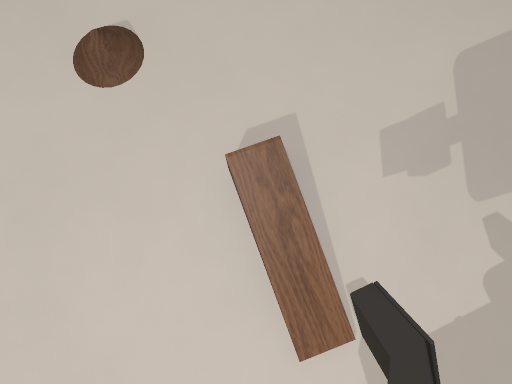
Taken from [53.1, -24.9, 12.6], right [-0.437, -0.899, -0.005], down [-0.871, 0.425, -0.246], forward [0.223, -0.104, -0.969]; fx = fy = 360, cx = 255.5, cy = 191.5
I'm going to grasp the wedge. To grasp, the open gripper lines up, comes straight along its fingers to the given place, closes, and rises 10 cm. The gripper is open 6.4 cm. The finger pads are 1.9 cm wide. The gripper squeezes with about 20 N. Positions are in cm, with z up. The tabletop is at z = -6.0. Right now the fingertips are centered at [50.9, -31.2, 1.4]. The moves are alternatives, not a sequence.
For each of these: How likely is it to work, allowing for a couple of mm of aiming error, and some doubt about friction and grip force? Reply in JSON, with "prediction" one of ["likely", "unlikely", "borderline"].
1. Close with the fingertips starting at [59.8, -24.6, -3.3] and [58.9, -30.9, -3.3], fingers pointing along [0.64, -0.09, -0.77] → {"prediction": "borderline"}
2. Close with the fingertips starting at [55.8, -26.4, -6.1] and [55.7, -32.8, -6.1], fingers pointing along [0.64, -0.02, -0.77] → {"prediction": "unlikely"}
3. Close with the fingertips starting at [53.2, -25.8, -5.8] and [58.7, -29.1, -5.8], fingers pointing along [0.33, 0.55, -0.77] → {"prediction": "unlikely"}
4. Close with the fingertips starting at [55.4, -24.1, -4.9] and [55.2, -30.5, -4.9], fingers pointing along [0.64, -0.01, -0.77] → {"prediction": "likely"}
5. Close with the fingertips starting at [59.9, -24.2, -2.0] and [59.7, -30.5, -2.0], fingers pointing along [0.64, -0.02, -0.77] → {"prediction": "unlikely"}
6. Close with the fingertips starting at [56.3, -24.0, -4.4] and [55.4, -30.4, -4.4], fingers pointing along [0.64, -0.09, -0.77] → {"prediction": "likely"}
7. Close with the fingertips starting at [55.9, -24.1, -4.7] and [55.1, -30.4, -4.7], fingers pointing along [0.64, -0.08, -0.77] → {"prediction": "likely"}
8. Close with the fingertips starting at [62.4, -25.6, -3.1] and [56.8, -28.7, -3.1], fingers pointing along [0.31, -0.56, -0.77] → {"prediction": "unlikely"}
